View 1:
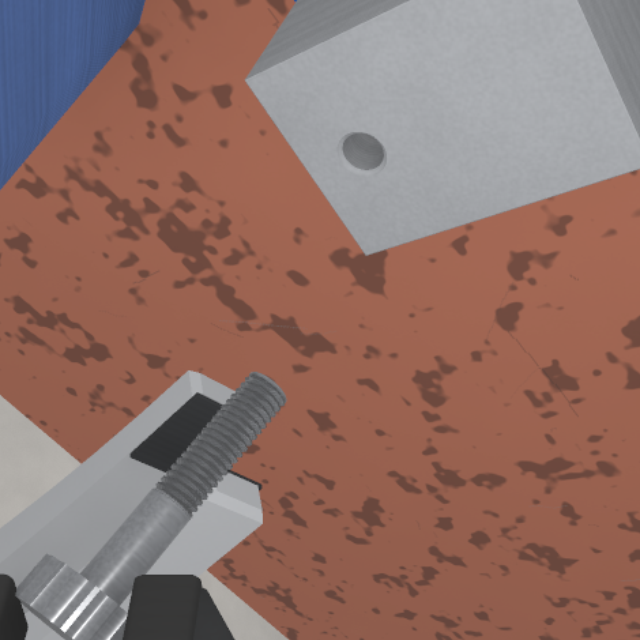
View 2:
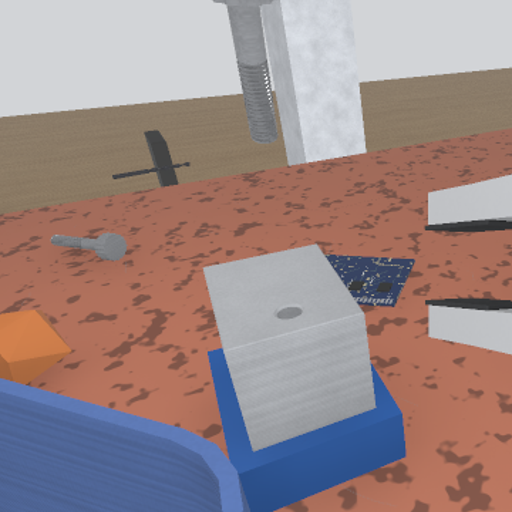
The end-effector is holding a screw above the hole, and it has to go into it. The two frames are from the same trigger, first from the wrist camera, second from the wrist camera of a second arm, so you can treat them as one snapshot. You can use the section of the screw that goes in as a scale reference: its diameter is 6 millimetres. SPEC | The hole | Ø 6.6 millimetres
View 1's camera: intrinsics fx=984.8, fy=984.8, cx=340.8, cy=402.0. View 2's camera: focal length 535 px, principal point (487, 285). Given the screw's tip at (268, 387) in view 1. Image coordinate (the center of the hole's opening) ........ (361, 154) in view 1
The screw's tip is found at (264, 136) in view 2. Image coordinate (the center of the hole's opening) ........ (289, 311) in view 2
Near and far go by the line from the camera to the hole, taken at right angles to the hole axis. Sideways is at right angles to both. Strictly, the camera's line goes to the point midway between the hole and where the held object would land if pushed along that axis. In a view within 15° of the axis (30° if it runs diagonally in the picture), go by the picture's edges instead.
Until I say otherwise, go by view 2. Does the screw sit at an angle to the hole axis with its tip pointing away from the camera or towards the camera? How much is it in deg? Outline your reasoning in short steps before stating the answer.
If it were straight, the screw would be seen about 76° from end-on
It's seen about 55° from end-on
Its back end leans 76 - 55 = 21° towards the camera, so its tip points away from the camera
Answer: 21 deg away

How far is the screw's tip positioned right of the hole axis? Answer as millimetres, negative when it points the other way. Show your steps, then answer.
Tip at (264, 136), hole at (289, 311)
Gap along the axis ≈ 47.3 mm
Pushed straight in, it lands at (298, 308)
Its miss has a component of 9.6 px right
Scale that way ≈ 3.87 px/mm
Offset = 9.6 / 3.87 = 2.5 mm
Answer: 2.5

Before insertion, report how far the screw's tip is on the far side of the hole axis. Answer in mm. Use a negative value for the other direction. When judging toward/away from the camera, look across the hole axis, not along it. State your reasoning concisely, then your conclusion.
View 2: tip at (264, 136), hole at (289, 311)
View 1: tip at (268, 387), hole at (361, 154)
Let g be the gap along the axis, d the offset away from view 2's camera, and s the offset to the right in view 2
s ≈ 2.5 mm
In view 2 it looks 40.6 mm out along the axis: 0.86 g + 0.51 d = 40.6
In view 1 it looks 30.4 mm out along the axis: 0.62 g - 0.57 d + 0.54 s = 30.4
Solving: g = 47.1 mm, d = 0.2 mm
Answer: 0.2

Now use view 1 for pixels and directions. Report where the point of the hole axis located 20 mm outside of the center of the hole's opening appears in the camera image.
(323, 235)

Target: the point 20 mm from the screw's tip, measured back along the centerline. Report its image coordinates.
(166, 509)

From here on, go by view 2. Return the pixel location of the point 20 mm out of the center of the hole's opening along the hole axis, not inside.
(275, 245)

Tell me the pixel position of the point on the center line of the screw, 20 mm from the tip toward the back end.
(251, 53)

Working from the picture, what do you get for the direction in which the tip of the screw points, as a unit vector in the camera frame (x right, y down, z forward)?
[-0.18, 0.63, 0.75]

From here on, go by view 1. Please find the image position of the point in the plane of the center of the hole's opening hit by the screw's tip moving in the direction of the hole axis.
(369, 167)
